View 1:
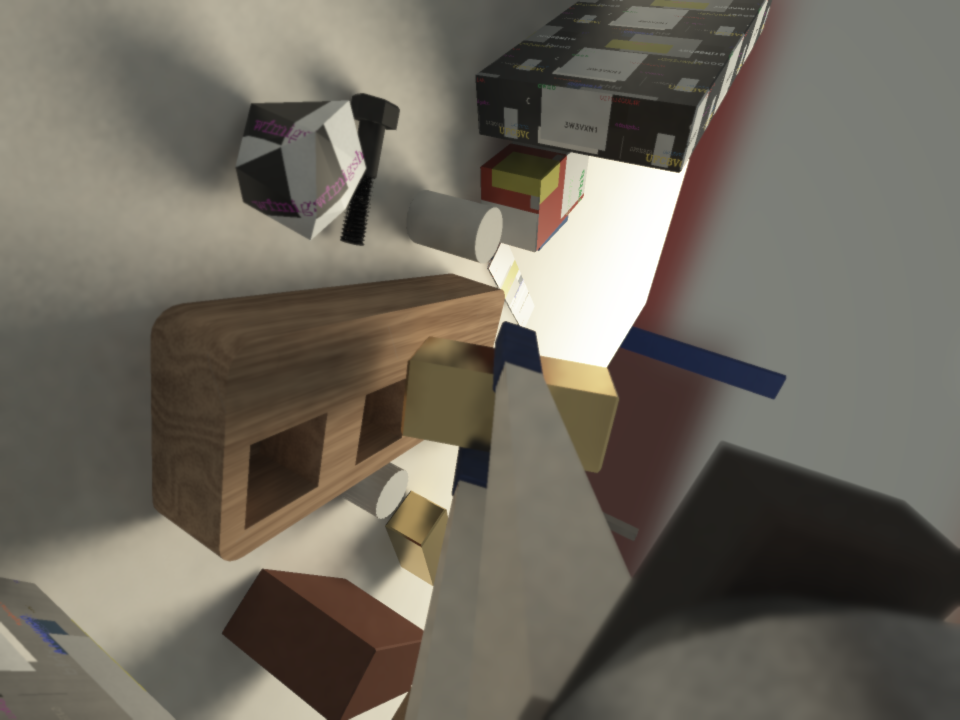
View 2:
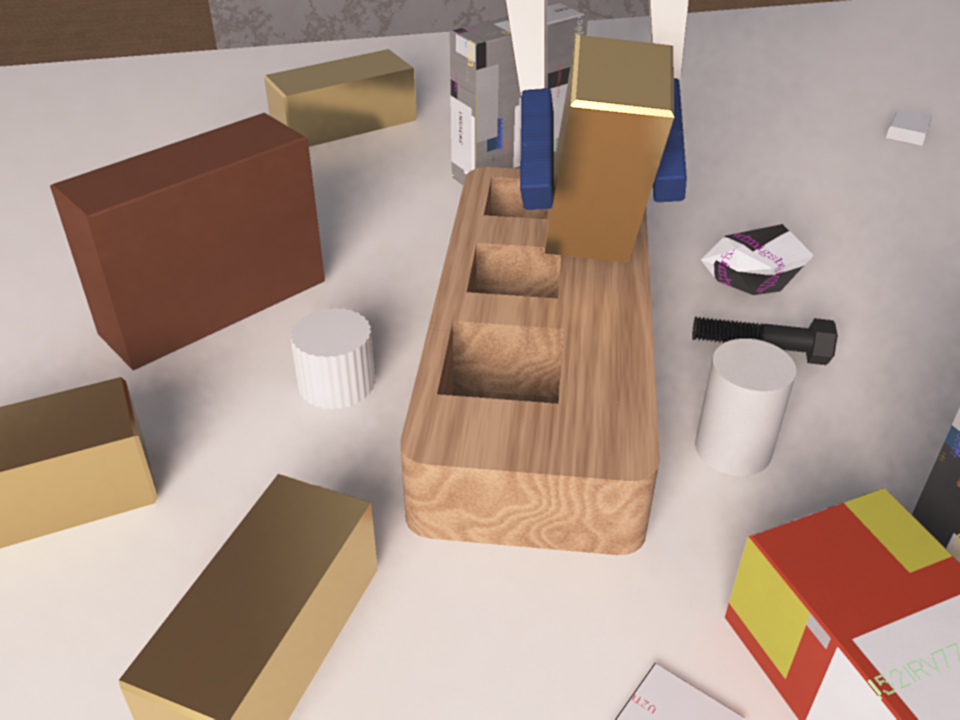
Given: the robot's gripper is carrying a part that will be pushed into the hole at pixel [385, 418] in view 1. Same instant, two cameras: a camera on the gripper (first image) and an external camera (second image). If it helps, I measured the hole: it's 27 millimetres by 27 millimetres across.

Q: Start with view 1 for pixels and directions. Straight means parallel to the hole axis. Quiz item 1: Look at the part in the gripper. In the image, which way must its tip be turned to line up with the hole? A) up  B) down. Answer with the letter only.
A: A

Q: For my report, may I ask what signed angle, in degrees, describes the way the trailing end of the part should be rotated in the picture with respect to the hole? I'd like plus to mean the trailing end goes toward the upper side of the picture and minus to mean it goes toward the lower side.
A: -14°

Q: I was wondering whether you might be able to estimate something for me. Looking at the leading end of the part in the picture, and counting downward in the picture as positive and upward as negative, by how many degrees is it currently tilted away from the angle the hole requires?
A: +14°

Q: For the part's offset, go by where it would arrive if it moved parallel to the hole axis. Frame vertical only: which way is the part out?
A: Toward the top

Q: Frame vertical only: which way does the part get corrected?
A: Toward the bottom

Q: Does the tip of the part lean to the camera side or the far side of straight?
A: It leans to the camera side, by 15°.

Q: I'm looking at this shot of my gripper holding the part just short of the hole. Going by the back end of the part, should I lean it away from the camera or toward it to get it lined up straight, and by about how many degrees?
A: Toward the camera, 15°

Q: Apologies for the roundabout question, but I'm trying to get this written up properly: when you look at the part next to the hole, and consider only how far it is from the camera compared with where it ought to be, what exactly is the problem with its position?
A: It's too close to the camera
